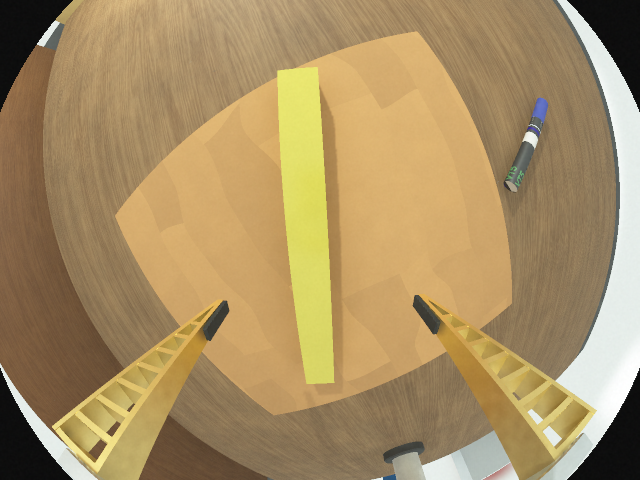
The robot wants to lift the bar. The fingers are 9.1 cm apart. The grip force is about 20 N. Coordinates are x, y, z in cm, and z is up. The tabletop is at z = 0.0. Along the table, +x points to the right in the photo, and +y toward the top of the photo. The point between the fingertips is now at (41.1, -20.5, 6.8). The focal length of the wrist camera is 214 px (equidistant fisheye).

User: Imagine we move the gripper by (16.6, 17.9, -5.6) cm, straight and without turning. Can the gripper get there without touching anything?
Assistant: Yes

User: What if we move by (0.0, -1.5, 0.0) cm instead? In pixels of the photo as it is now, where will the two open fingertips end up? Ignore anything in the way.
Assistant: (233, 328) and (407, 323)

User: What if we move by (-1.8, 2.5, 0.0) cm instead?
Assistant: (188, 256) and (385, 252)
